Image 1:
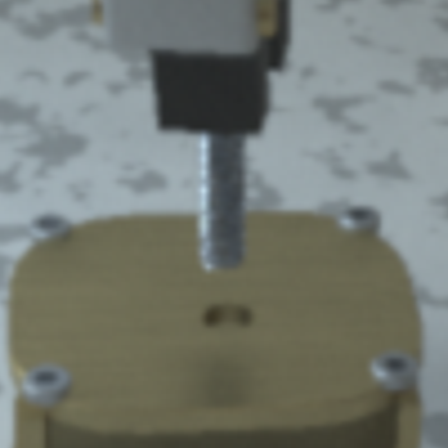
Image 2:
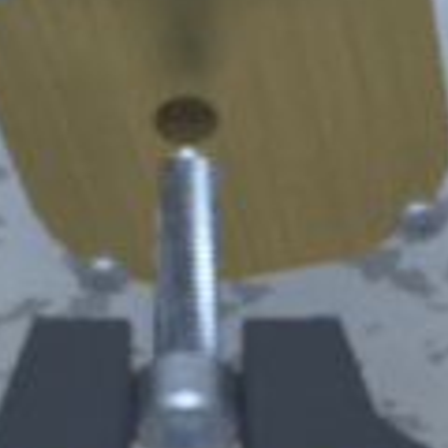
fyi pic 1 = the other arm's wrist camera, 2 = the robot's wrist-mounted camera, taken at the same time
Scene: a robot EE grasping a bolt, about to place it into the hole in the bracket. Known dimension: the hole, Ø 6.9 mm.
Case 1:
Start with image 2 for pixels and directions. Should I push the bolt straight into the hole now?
Not yet. Shift the bolt 0.8 mm further from the camera. Then push it straight in.
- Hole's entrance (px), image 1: [228, 317]
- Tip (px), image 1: [223, 259]
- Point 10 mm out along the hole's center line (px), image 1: [229, 254]
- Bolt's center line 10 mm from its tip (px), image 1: [222, 193]
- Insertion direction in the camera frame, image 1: [-0.05, 0.88, 0.48]
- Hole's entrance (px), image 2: [186, 120]
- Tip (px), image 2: [187, 171]
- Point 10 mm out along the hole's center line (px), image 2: [186, 183]
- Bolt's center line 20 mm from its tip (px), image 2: [186, 315]
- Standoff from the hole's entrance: 9.1 mm
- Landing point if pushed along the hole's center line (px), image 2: [187, 114]
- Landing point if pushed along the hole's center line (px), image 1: [222, 316]
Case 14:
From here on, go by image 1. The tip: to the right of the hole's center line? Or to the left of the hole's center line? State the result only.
Left
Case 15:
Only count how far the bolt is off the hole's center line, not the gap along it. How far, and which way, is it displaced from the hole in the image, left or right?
0.8 mm left
